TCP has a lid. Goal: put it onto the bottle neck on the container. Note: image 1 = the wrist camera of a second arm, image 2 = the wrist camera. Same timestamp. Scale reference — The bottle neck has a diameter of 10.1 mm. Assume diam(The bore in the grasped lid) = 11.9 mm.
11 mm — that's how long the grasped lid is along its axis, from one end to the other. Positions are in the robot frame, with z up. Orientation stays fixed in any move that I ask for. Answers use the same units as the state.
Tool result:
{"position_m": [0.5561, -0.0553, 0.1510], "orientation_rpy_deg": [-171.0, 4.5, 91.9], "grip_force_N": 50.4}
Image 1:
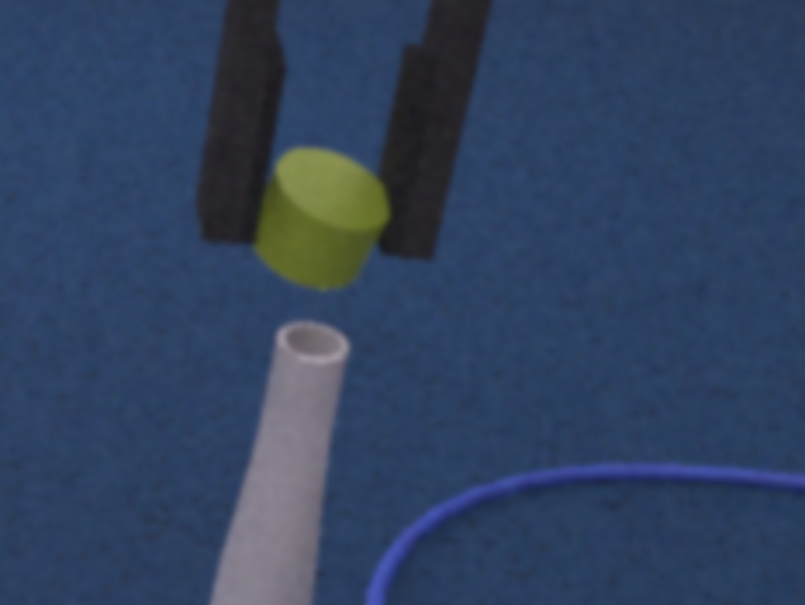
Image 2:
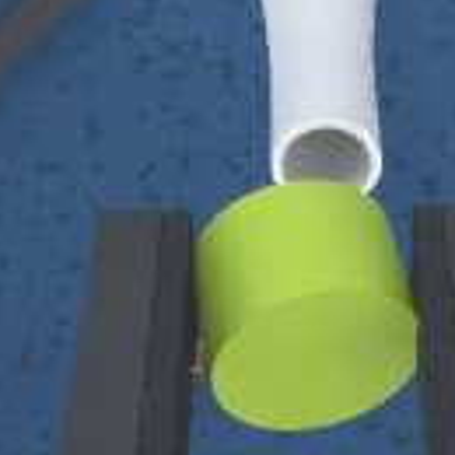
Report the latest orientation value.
[-171.0, 4.5, 91.9]
